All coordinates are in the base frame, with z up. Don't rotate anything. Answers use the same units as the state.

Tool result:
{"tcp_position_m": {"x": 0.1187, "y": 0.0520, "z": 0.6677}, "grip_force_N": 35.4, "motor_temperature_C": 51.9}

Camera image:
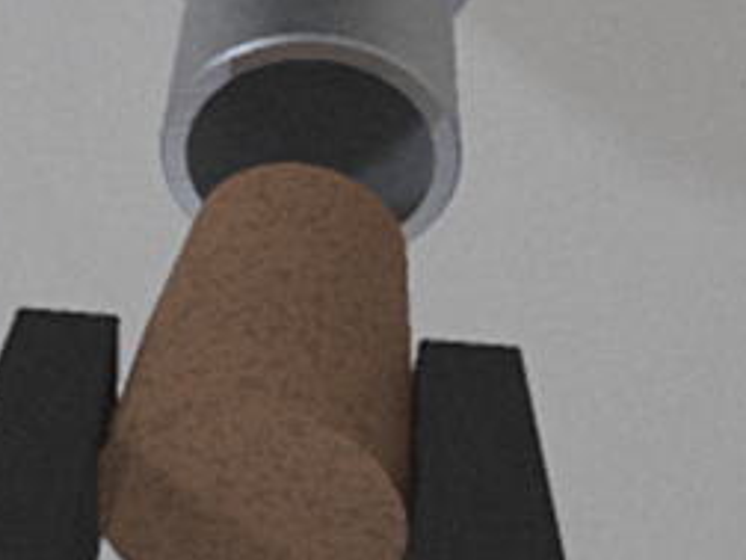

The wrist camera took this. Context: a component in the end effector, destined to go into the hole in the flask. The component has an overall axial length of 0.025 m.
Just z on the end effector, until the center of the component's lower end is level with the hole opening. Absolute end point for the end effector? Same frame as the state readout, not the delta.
{"x": 0.1187, "y": 0.0520, "z": 0.6623}

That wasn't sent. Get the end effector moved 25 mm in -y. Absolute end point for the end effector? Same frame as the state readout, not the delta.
{"x": 0.1187, "y": 0.0270, "z": 0.6677}

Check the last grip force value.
35.4 N
